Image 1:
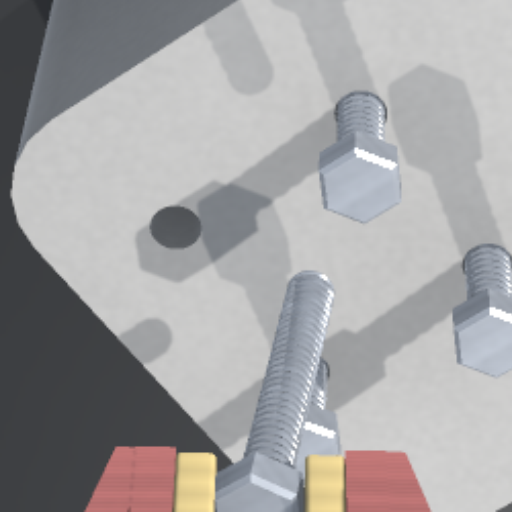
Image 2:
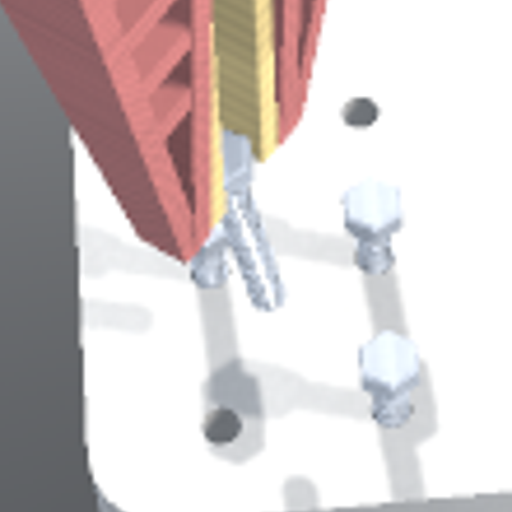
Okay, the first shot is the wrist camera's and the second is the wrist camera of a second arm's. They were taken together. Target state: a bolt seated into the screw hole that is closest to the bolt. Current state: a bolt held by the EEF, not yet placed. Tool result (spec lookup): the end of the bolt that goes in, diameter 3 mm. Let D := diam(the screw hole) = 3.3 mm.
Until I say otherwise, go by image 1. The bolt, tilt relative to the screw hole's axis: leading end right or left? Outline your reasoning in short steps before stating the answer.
Leading end at [311, 289]
20 mm back along its center line: [264, 481]
If it were straight, that would be at [303, 501]
The difference has a component of 40.1 px left
At about 18.35 px/mm, that's 40.1 / 18.35 = 2.2 mm
Its rear end leans asin(2.2 / 20) = 6° that way, so its leading end points right
So: Right
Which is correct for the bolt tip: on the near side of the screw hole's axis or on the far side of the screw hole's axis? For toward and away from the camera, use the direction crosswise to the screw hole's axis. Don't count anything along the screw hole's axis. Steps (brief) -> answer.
Image 1: leading end at [311, 289], screw hole at [175, 227]
Image 2: leading end at [268, 296], screw hole at [221, 426]
Let g be the gap along the axis, d the offset away from image 1's camera, and s the offset to the right in image 1
s ≈ 8.8 mm
In image 1 it looks 2.7 mm out along the axis: 0.56 g + 0.83 d - 0.04 s = 2.7
In image 2 it looks 9.8 mm out along the axis: 0.47 g - 0.62 d + 0.63 s = 9.8
Solving: g = 7.4 mm, d = -1.3 mm
So: Near side
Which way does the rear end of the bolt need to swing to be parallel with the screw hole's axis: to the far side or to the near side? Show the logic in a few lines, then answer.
Leading end at [311, 289]
20 mm back along its center line: [264, 481]
If it were straight, that would be at [303, 501]
The difference has a component of 15.5 px to the near side
At about 14.51 px/mm, that's 15.5 / 14.51 = 1.1 mm
Its rear end leans asin(1.1 / 20) = 3° that way, so its leading end points to the far side
So: Far side
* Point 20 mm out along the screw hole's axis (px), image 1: [151, 421]
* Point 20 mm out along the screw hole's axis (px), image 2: [203, 303]
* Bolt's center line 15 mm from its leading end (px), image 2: [236, 208]
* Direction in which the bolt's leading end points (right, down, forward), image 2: [0.10, 0.49, 0.87]
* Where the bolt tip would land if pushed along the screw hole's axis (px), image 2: [273, 341]
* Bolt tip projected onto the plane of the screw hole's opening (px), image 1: [314, 222]
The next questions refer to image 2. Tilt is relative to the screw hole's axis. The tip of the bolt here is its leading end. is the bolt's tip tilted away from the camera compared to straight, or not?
yes
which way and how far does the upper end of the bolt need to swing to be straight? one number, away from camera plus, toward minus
+2°
